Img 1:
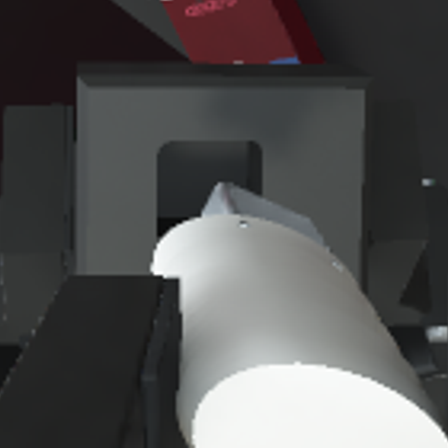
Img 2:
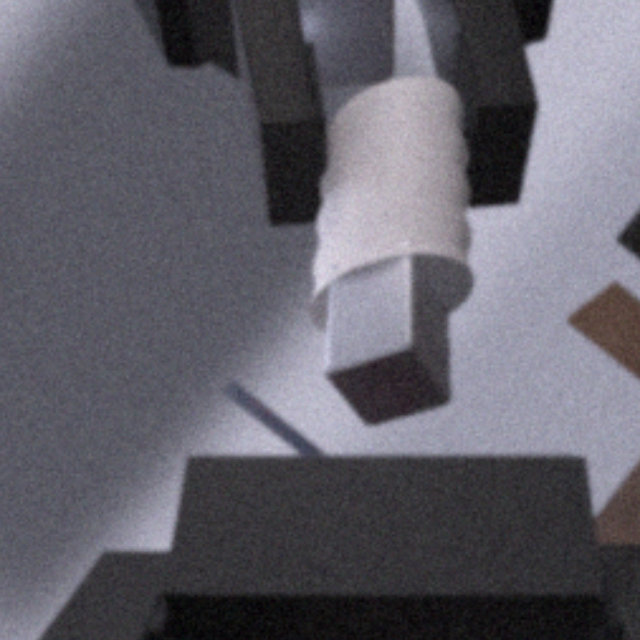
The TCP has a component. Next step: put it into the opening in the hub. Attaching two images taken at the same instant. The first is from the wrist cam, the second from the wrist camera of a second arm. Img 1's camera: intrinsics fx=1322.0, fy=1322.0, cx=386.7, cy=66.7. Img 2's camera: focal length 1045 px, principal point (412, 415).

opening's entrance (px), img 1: (210, 192)
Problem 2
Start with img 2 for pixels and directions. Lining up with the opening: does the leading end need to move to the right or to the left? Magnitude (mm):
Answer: left, 2 mm
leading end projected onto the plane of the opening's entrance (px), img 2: (384, 540)
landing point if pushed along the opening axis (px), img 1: (223, 205)
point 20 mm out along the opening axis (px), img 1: (225, 225)
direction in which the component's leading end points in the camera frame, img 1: [-0.22, -0.15, 0.96]
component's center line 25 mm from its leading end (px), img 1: (271, 315)
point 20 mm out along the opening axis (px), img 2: (374, 420)
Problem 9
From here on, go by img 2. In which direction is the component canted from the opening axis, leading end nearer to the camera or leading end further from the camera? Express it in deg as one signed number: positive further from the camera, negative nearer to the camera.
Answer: 2
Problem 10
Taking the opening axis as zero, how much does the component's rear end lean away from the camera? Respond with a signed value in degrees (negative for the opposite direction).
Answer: -2
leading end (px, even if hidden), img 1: (243, 247)
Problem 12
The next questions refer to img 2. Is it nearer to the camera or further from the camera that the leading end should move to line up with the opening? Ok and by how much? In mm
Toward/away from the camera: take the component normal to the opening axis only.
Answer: further, 2 mm
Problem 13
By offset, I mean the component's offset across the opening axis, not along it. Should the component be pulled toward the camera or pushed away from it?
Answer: pushed
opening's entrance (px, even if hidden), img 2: (369, 549)
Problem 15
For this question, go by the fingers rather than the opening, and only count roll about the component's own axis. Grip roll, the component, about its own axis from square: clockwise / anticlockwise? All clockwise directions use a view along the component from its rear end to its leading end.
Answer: clockwise
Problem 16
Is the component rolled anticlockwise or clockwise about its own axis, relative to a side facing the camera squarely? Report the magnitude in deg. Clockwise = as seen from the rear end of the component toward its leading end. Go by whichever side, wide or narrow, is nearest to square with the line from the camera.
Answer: clockwise, 27 degrees
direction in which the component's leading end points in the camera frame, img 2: [0.00, 0.79, -0.62]
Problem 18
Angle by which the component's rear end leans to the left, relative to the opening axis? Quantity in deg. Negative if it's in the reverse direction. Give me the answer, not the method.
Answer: 0
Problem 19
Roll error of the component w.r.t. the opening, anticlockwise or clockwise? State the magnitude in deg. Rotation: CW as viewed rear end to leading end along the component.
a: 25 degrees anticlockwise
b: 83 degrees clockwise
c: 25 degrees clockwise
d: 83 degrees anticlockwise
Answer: c
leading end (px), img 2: (388, 389)
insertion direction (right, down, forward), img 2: [0.00, 0.76, -0.65]
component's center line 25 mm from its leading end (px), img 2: (391, 259)
